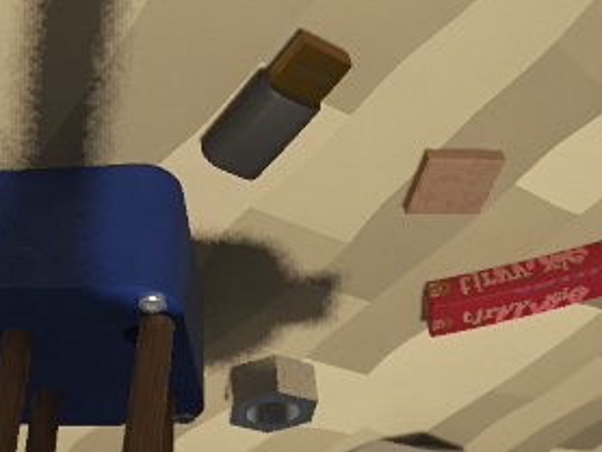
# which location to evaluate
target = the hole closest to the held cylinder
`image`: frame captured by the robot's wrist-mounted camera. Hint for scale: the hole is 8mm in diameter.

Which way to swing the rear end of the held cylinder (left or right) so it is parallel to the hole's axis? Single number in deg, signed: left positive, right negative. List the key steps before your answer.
Tip at [157, 319]
30 mm back along its center line: [141, 447]
If it were straight, that would be at [153, 447]
The difference has a component of 11.9 px left
At about 5.52 px/mm, that's 11.9 / 5.52 = 2.2 mm
Its rear end leans asin(2.2 / 30) = 4° that way, so its tip points right
Answer: -4
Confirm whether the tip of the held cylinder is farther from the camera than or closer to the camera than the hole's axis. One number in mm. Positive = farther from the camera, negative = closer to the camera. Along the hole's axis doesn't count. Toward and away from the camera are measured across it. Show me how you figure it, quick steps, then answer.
Tip at [157, 319], hole at [141, 335]
Gap along the axis ≈ 0.3 mm
Pushed straight in, it lands at [157, 318]
Its miss has a component of 18.2 px closer to the camera
Scale that way ≈ 2.49 px/mm
Offset = 18.2 / 2.49 = 7.3 mm
Answer: -7.3
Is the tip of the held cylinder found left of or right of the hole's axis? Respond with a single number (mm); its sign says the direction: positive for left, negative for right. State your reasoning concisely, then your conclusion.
Tip at [157, 319], hole at [141, 335]
Gap along the axis ≈ 0.3 mm
Pushed straight in, it lands at [157, 318]
Its miss has a component of 15.6 px right
Scale that way ≈ 4.81 px/mm
Offset = 15.6 / 4.81 = 3.2 mm
Answer: -3.2
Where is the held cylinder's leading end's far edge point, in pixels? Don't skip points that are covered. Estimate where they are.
[157, 325]
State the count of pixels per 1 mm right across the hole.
4.7
